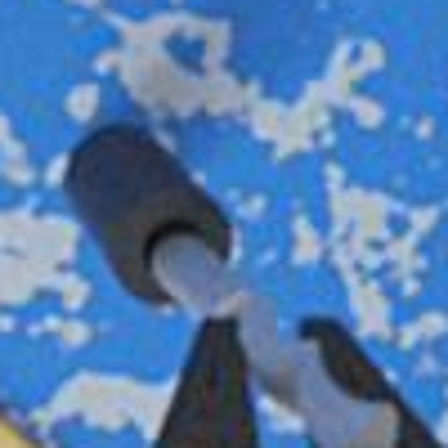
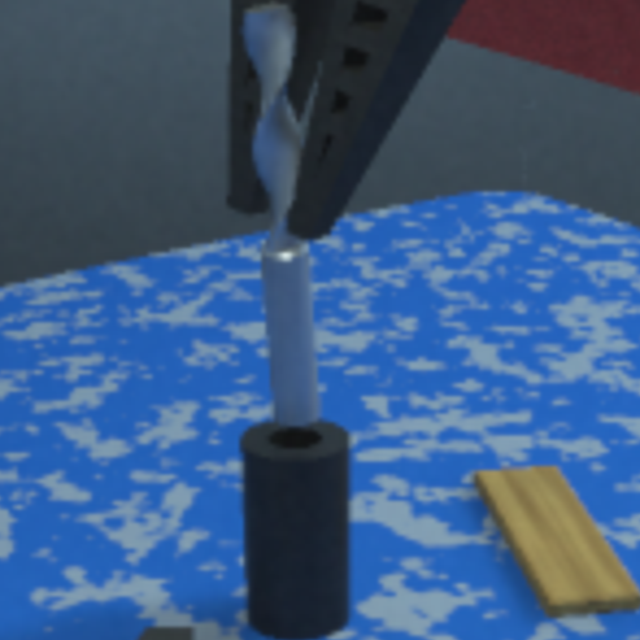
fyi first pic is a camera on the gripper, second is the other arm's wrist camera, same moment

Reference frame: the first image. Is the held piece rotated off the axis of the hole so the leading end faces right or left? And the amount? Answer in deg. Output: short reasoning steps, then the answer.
Leading end at [178, 260]
50 mm back along its center line: [304, 380]
If it were straight, that would be at [315, 436]
The difference has a component of 12.7 px left
At about 9.42 px/mm, that's 12.7 / 9.42 = 1.3 mm
Its rear end leans asin(1.3 / 50) = 1° that way, so its leading end points right
Answer: 1° right

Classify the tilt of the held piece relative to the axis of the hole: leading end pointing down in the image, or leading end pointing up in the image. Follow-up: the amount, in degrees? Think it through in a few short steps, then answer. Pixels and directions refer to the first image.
Leading end at [178, 260]
50 mm back along its center line: [304, 380]
If it were straight, that would be at [315, 436]
The difference has a component of 56.0 px up in the image
At about 8.86 px/mm, that's 56.0 / 8.86 = 6.3 mm
Its rear end leans asin(6.3 / 50) = 7° that way, so its leading end points down in the image
Answer: 7° down

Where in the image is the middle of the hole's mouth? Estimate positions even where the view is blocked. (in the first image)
[173, 248]

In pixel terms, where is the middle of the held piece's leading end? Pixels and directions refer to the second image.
[296, 419]

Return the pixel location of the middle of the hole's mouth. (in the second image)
[295, 438]

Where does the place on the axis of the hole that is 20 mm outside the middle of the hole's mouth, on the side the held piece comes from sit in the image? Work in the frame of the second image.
[292, 320]

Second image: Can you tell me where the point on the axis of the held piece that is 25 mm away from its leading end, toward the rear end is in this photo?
[286, 277]

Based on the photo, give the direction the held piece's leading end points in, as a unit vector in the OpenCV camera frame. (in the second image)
[0.06, 0.83, 0.55]

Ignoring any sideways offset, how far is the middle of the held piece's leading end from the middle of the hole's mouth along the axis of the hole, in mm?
3.1 mm

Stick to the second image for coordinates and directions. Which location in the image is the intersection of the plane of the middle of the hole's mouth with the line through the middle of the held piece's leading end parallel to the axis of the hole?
[297, 437]

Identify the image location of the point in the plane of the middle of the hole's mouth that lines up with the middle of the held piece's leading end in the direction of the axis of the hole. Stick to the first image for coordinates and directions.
[172, 252]

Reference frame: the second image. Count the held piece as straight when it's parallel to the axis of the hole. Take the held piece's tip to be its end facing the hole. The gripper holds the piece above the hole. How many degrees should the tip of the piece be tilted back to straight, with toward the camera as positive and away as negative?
+7°

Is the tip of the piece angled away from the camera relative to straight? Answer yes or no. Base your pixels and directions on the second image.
yes
